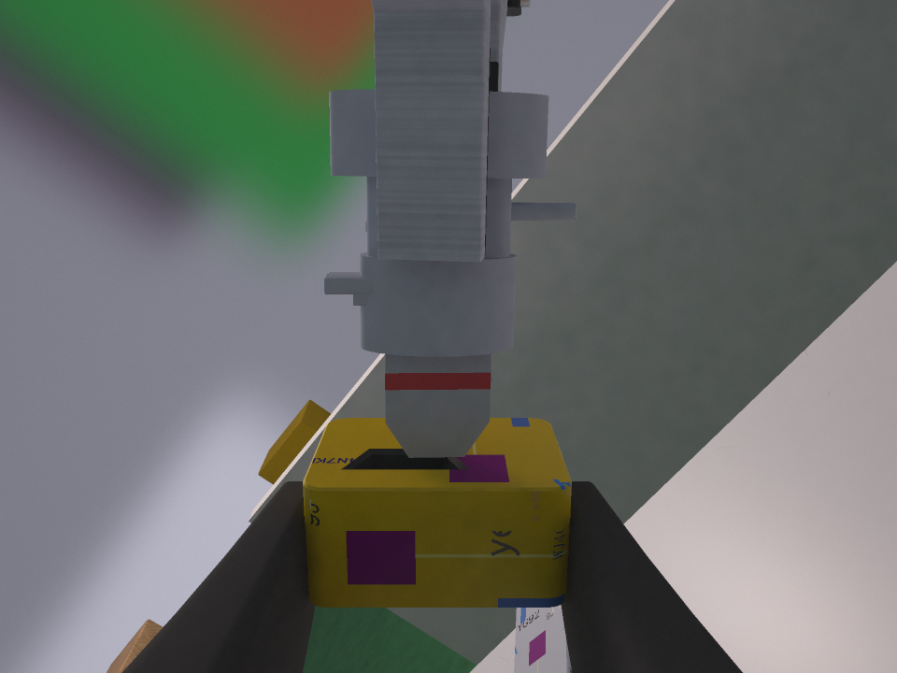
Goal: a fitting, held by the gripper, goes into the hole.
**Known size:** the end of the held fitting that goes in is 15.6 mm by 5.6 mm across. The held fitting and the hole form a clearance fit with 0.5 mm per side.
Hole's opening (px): x=406, y=458
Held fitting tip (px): x=436, y=453
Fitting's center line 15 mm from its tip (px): x=437, y=359
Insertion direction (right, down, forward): [0.00, 0.97, 0.25]
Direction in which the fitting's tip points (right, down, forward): [-0.01, 0.98, 0.20]

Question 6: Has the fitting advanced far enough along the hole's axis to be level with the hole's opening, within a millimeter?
Yes
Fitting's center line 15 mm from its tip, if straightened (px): x=435, y=360
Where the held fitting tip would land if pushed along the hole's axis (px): x=436, y=458

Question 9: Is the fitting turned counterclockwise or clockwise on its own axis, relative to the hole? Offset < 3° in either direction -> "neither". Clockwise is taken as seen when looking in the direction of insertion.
Counterclockwise

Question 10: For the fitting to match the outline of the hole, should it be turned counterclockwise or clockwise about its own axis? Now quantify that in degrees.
5° clockwise

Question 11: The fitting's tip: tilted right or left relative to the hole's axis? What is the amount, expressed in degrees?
1° left

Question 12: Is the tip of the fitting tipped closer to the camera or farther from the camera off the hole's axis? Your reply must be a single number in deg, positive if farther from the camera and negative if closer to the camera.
-2

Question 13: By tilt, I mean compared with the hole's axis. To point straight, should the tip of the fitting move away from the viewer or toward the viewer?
away
